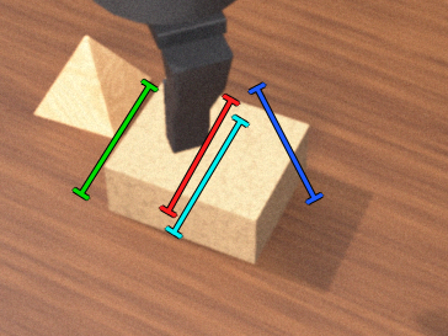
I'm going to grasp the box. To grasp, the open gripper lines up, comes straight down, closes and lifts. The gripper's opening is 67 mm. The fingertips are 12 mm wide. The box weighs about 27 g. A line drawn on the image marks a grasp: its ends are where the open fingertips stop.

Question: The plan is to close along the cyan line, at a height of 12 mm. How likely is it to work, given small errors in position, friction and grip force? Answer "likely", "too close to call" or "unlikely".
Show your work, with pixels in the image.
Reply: Open fingertips: (173, 232) and (240, 120)
Way in: clear.
The fingers overlap it by 16 mm from their tips.
Width at the pads: 55 mm
Once gripped, the pads press on it head-on.
Weight: about 27 g
Center of mass: (208, 167), 1 mm horizontally from the middle of where it's gripped
The pads can hold that.
Answer: likely
